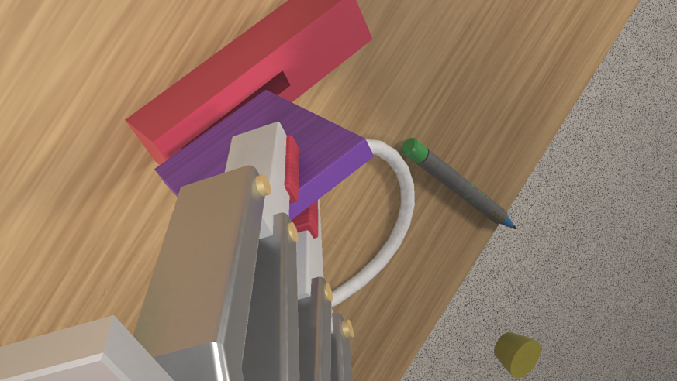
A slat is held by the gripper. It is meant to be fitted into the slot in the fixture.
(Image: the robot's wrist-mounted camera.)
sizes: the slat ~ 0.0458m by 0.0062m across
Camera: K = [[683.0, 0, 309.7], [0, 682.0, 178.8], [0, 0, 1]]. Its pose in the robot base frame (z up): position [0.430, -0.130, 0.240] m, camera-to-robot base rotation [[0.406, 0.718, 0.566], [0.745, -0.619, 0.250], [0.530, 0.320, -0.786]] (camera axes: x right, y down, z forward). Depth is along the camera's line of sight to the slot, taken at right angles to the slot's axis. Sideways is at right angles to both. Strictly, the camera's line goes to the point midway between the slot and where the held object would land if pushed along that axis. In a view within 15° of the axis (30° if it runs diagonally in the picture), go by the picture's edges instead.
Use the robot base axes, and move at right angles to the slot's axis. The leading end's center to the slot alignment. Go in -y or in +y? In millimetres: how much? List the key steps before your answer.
Move down in the image ≈ -9.6 mm, along [0.41, -0.91, 0.00]
Move away from the camera ≈ 9.0 mm, along [0.91, 0.41, 0.00]
y: -9.6 × -0.91 + 9.0 × 0.41 = 12.4 mm
Answer: +y, 12.4 mm
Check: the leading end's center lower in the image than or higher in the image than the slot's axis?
lower
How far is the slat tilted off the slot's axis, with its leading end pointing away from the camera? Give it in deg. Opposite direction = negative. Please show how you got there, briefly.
If it were straight, the slat would be seen about 30° from end-on
It's seen about 25° from end-on
Its back end leans 30 - 25 = 5° toward the camera, so its leading end points away from the camera
Answer: 5
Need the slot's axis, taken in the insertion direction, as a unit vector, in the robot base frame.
[0.00, 0.00, -1.00]
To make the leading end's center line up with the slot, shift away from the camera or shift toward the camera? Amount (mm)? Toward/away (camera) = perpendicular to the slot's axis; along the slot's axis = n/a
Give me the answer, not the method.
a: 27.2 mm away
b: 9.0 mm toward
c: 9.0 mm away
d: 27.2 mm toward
c
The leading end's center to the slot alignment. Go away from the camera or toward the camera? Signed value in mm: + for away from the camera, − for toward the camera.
9.0
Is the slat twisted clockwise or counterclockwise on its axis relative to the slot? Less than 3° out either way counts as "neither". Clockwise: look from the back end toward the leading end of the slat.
neither
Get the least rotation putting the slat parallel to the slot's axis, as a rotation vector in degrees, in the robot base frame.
[-3, 3, 0]
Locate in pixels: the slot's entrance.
(237,116)
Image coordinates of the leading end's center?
(215,135)
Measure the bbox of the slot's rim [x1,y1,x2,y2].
[180, 70, 290, 163]
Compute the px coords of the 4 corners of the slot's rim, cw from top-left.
(180,148), (282,70), (290,85), (190,163)
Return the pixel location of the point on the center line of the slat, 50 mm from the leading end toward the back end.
(279,182)
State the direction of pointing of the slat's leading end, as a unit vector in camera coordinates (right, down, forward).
[-0.46, -0.31, 0.83]
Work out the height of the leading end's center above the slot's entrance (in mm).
9.7 mm
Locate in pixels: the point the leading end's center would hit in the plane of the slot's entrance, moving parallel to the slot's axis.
(203,128)
